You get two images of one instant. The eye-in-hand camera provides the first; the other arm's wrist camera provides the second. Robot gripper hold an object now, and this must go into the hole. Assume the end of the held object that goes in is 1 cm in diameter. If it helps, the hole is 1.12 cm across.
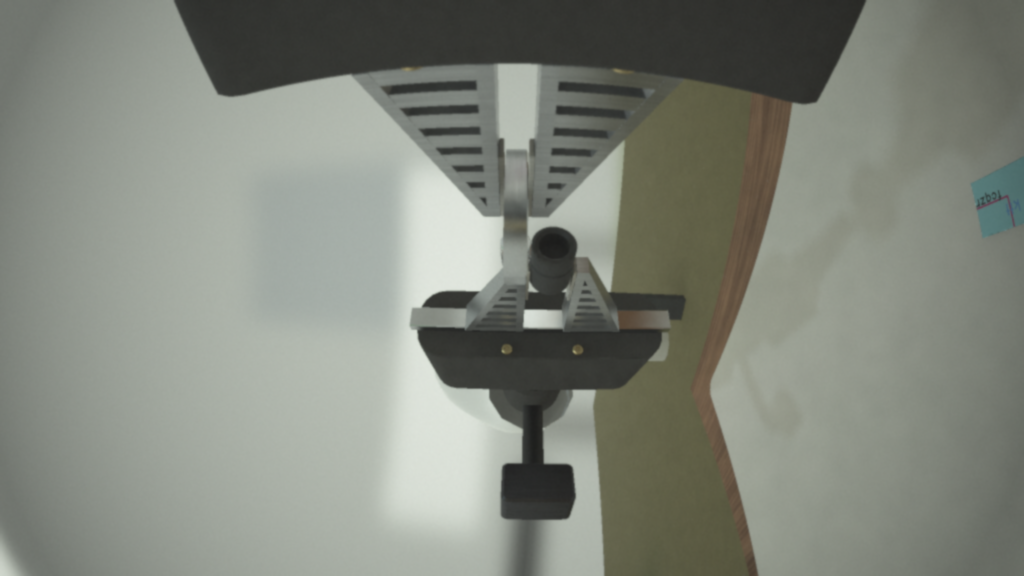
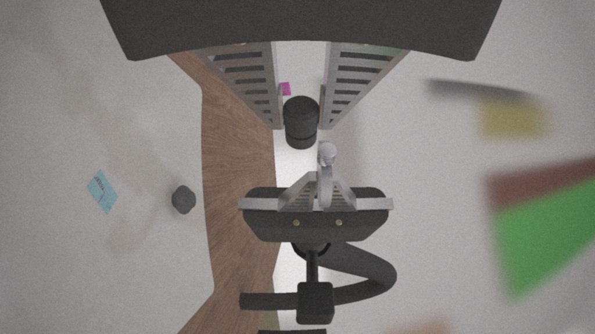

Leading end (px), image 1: [515, 260]
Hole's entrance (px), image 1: [554, 244]
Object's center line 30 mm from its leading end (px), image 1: [516, 201]
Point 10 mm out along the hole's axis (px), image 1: [557, 226]
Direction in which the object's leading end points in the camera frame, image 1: [0.00, 0.48, 0.87]
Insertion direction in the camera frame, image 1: [0.00, 0.49, 0.87]
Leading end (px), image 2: [327, 149]
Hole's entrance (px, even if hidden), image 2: [301, 137]
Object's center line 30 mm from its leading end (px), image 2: [322, 177]
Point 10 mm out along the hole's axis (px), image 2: [300, 148]
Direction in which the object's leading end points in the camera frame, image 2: [-0.02, -0.52, -0.86]
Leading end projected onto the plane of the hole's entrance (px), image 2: [327, 149]
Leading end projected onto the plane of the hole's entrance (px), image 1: [515, 260]
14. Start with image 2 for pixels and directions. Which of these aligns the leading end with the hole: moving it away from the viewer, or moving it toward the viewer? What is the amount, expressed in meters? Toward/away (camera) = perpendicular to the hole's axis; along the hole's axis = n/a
Away, 0.006 m
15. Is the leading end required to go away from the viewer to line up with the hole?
Yes
